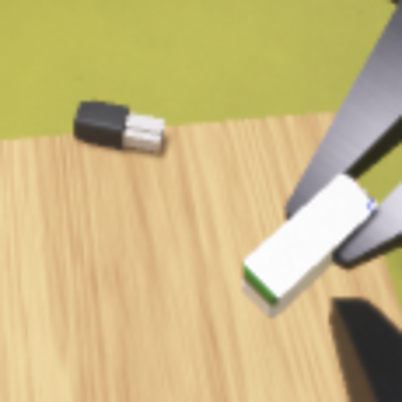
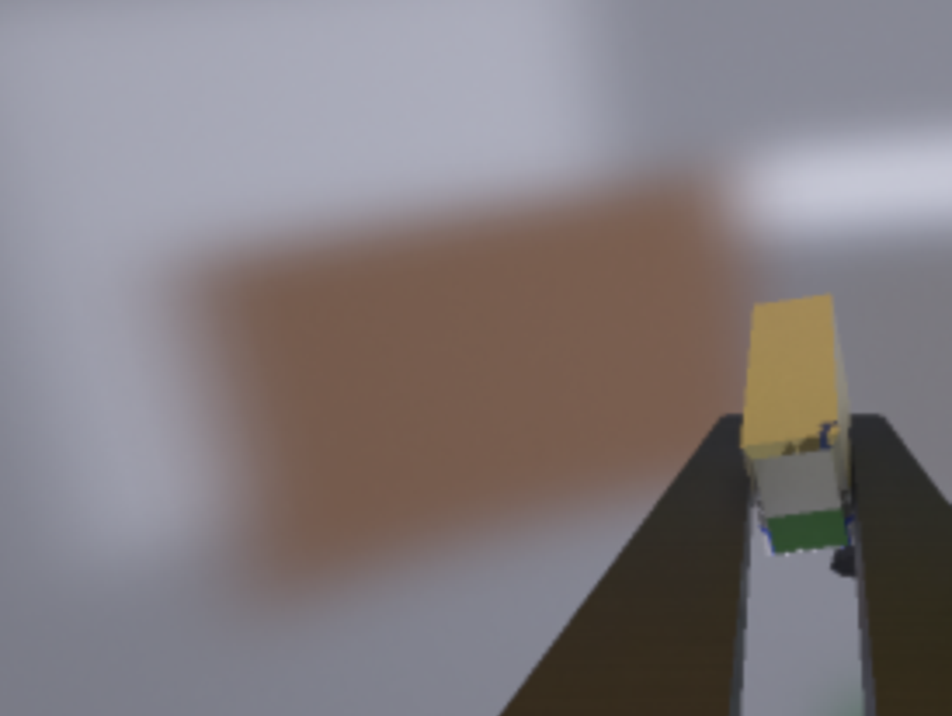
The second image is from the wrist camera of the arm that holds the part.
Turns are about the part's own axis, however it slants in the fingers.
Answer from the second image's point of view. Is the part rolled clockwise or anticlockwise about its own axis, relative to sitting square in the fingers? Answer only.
anticlockwise
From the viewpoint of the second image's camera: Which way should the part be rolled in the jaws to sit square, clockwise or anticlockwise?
clockwise
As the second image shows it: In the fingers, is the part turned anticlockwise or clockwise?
anticlockwise
